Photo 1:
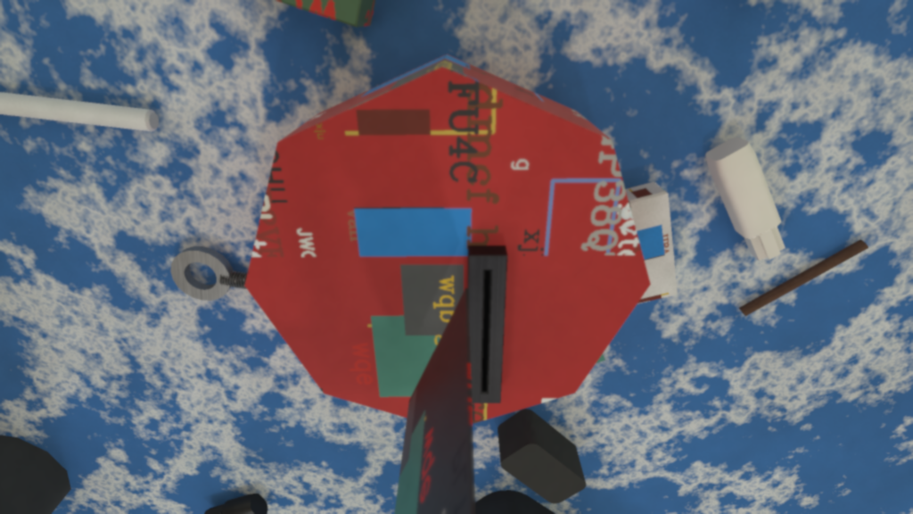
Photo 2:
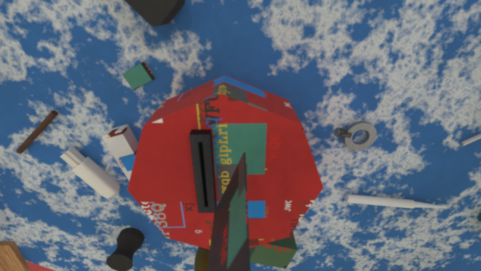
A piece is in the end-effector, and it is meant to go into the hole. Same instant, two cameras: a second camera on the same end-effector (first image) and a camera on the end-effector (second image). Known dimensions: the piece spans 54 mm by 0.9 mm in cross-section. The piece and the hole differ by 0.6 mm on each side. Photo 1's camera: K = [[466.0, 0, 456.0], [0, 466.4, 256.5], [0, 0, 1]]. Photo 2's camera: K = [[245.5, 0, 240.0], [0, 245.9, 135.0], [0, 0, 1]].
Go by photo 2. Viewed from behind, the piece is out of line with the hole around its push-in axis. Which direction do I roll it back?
Counterclockwise
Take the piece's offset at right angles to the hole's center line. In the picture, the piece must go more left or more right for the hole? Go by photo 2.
More left
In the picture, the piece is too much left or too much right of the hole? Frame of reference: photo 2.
Too much right
